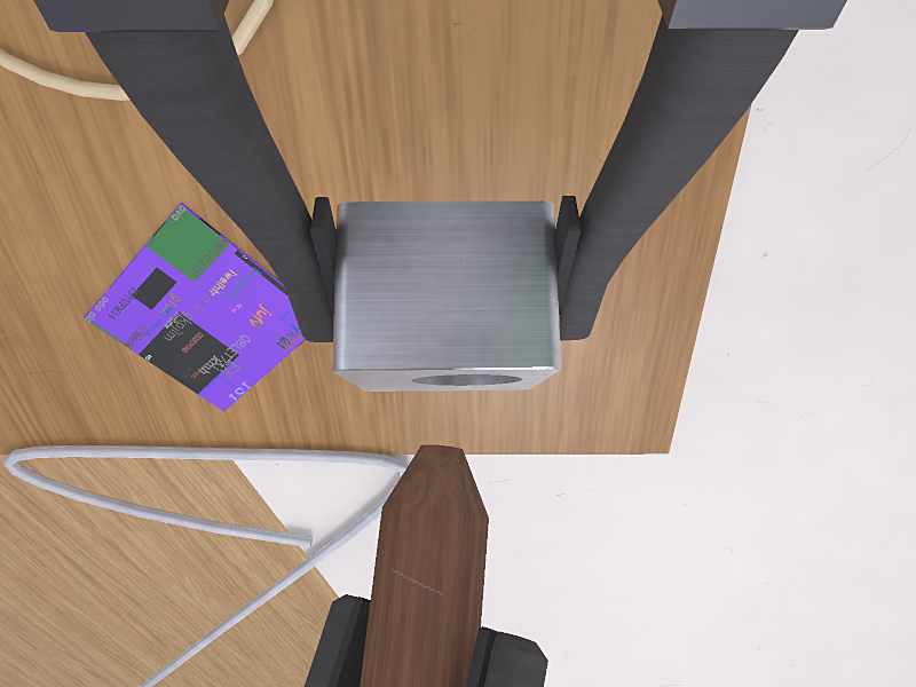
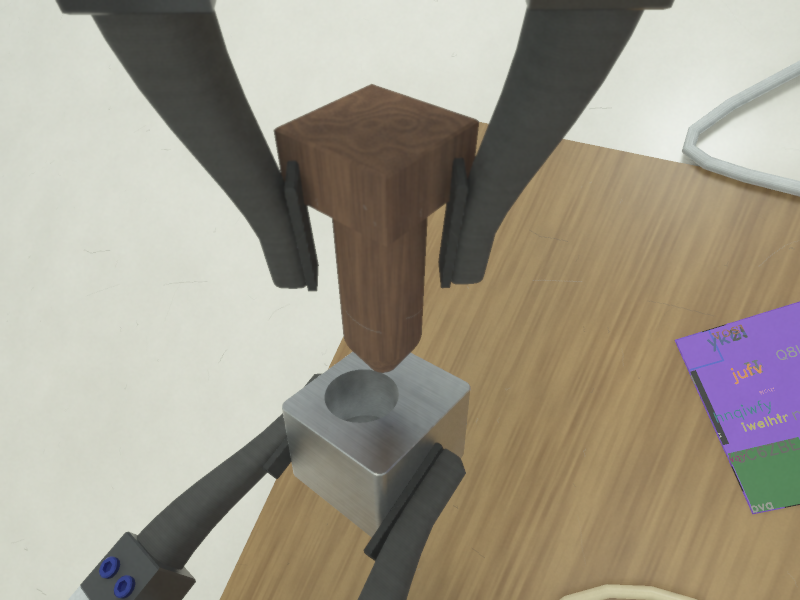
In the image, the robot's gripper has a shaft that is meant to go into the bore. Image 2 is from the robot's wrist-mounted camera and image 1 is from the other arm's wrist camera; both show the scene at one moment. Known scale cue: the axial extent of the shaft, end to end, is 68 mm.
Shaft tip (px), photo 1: (441, 447)
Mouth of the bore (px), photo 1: (466, 380)
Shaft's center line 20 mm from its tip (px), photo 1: (431, 557)
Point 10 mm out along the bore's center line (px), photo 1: (467, 433)
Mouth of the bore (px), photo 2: (361, 394)
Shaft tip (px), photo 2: (383, 360)
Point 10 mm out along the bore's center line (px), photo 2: (360, 368)
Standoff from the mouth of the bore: 12.6 mm
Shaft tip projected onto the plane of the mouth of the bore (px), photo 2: (384, 394)
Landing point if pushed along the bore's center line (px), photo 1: (441, 382)
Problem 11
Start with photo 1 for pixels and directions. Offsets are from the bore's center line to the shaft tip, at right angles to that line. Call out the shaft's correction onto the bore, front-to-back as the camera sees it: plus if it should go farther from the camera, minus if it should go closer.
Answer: -4.0 mm
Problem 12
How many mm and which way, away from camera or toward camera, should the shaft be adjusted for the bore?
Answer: 4.0 mm toward the camera.
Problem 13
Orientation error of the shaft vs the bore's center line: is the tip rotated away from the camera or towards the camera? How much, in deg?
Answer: 7° away
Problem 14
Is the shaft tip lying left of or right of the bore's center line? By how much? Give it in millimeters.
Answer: 4.9 mm left
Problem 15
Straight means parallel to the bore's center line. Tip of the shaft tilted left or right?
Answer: Right
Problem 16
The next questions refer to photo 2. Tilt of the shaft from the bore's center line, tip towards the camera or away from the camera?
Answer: Away
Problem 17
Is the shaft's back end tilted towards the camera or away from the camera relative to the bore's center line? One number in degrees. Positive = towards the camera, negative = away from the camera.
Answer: 9
